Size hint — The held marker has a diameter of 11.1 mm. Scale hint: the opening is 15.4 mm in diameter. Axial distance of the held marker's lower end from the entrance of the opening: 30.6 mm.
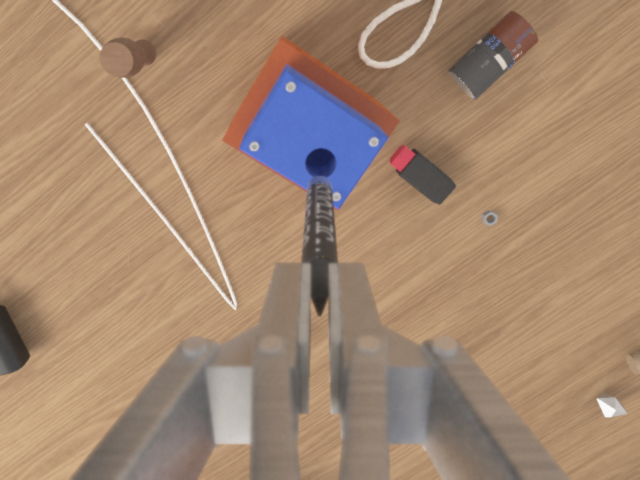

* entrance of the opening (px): [320, 163]
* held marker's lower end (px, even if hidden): [319, 187]
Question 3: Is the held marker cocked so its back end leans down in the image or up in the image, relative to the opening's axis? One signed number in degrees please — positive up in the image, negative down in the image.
1
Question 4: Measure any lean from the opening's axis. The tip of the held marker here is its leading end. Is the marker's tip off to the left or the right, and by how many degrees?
The right, 3°
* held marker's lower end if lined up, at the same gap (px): [325, 180]
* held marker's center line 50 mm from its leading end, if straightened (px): [328, 228]
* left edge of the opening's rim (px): [305, 163]
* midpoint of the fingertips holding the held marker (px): [319, 296]
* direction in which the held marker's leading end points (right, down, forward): [0.00, -0.37, 0.93]
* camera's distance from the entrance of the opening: 26.8 cm
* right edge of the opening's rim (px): [336, 163]
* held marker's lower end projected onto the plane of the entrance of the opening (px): [315, 169]
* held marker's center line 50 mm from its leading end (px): [319, 226]
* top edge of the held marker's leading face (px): [319, 177]
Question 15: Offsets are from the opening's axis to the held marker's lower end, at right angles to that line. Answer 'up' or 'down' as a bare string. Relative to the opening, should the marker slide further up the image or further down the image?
up
